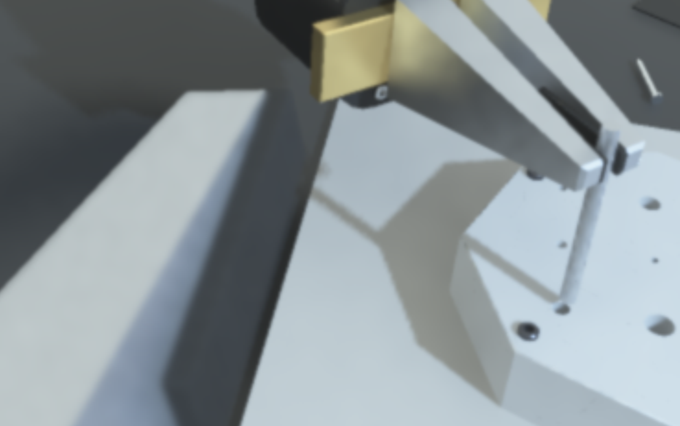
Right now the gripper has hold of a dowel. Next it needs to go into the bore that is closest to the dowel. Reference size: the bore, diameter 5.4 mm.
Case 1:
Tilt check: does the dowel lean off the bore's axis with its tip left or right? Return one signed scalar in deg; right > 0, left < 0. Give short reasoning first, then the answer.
Tip at (567, 298)
50 mm back along its center line: (602, 161)
If it were straight, that would be at (607, 159)
The difference has a component of 4.0 px left
At about 3.84 px/mm, that's 4.0 / 3.84 = 1.0 mm
Its back end leans asin(1.0 / 50) = 1° that way, so its tip points right
=> 1
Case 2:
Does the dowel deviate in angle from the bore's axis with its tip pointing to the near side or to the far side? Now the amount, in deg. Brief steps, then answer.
Tip at (567, 298)
50 mm back along its center line: (602, 161)
If it were straight, that would be at (607, 159)
The difference has a component of 3.2 px to the near side
At about 2.12 px/mm, that's 3.2 / 2.12 = 1.5 mm
Its back end leans asin(1.5 / 50) = 2° that way, so its tip points to the far side
=> far side, 2 degrees
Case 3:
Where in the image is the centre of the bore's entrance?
(560, 308)
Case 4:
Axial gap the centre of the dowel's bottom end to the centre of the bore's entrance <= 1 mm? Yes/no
no
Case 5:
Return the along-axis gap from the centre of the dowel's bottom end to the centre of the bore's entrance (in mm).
3.6 mm
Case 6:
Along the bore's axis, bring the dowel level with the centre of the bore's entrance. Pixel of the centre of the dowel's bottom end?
(565, 307)
